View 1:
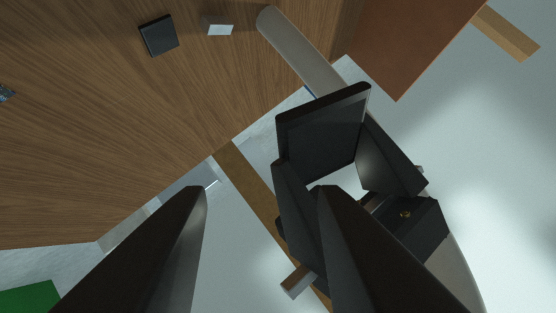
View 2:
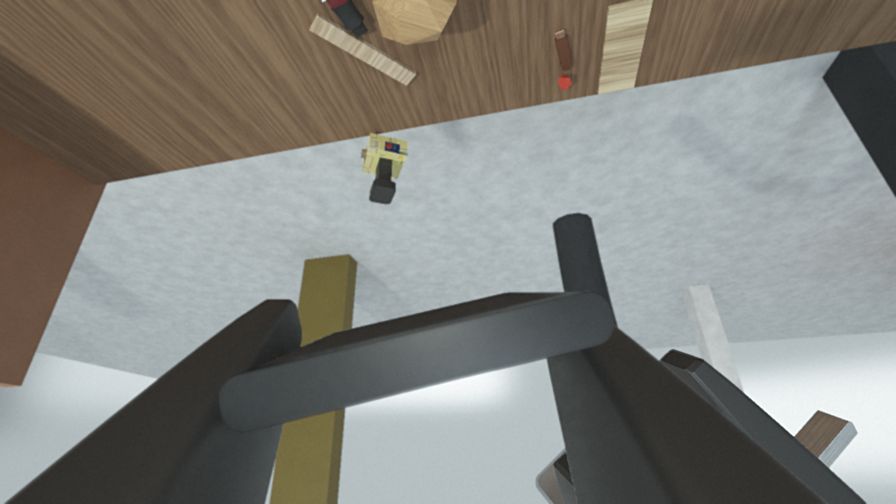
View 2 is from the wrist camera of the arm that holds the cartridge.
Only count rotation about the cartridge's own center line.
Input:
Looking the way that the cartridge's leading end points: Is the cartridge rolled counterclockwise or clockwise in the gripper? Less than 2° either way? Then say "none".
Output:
Counterclockwise

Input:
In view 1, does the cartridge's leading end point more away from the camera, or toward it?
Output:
Toward
